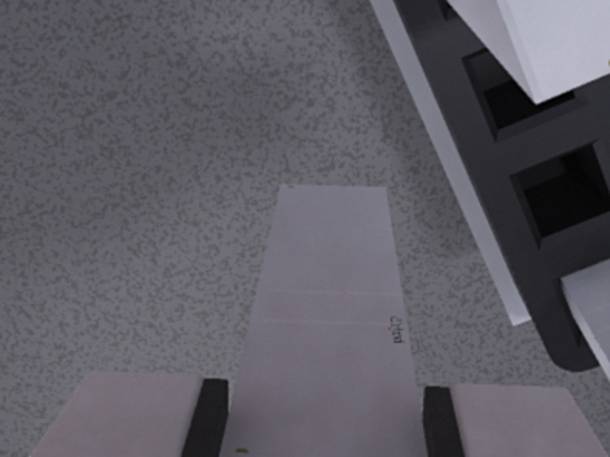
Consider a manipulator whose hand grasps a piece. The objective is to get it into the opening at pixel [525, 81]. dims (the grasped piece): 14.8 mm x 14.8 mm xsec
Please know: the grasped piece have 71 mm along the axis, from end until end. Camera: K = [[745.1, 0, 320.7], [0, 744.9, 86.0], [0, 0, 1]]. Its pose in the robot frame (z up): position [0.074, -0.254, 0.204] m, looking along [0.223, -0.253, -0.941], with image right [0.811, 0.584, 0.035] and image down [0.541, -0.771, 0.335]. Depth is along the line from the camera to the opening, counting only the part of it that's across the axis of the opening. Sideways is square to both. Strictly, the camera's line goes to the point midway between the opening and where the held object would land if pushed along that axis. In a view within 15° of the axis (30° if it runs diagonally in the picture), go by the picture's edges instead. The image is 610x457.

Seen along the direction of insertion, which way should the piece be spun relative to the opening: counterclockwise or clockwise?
It should be spun counterclockwise.
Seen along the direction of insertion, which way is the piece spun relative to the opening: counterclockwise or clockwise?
It's spun clockwise.
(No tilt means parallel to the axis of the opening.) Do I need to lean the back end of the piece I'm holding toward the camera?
No.
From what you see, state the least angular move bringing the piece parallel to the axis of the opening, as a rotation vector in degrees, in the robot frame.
[3, 7, 0]
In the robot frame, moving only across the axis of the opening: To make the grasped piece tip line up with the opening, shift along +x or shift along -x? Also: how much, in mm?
+x, 25 mm
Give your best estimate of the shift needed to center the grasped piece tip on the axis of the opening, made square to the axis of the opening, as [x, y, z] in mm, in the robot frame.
[24.9, 30.4, 0.0]
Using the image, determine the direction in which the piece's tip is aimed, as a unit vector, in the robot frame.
[0.12, -0.05, -0.99]
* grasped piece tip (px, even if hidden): [332, 231]
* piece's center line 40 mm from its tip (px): [326, 411]
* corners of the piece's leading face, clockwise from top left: [287, 188], [378, 190], [375, 273], [287, 270]
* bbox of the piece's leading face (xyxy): [287, 188, 378, 273]
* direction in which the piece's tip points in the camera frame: [0.03, -0.23, 0.97]
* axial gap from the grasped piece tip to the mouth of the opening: 35 mm
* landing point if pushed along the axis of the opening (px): [322, 134]
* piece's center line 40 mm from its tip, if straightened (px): [352, 451]
